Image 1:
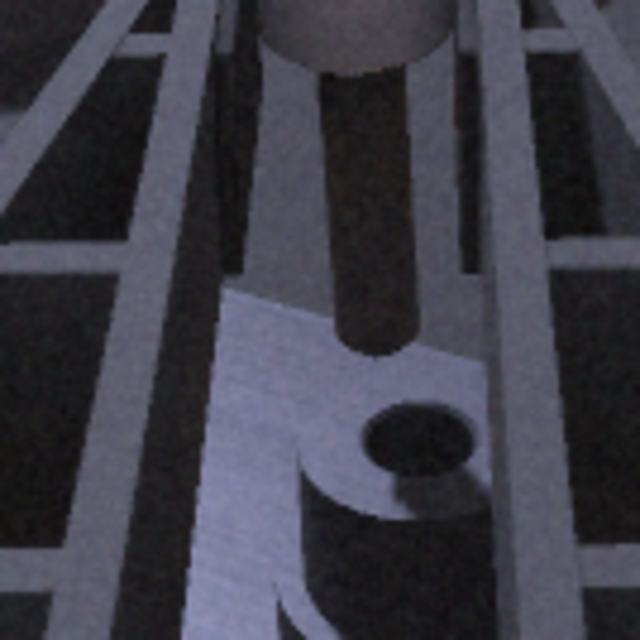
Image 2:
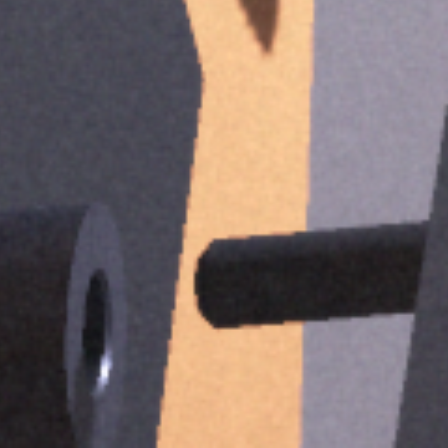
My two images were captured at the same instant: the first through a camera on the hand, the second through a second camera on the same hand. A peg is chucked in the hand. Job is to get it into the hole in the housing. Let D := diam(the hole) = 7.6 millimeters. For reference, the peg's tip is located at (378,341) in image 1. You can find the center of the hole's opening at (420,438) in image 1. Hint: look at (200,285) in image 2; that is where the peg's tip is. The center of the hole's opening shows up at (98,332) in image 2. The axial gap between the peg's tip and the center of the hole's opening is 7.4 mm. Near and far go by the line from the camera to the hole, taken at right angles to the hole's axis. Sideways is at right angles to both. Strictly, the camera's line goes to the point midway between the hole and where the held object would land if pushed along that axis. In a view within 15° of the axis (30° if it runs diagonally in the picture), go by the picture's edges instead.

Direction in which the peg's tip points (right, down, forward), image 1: [0.06, 0.94, 0.35]
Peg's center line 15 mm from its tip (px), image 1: (366,150)
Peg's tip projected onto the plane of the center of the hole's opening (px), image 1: (381,431)
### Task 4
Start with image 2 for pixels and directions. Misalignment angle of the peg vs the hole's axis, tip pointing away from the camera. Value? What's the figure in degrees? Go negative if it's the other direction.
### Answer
0.9
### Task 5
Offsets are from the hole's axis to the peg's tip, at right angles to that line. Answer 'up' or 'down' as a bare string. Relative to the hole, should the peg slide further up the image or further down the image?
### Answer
down
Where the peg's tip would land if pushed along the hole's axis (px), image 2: (94,292)
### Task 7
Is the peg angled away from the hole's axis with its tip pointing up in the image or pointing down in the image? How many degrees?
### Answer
1.0° down
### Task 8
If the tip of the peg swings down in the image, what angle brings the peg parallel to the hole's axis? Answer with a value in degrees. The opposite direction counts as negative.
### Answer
-1.0
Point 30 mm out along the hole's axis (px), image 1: (408,55)
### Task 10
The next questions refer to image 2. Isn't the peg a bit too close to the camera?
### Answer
Yes
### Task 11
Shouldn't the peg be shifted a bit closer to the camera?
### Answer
No
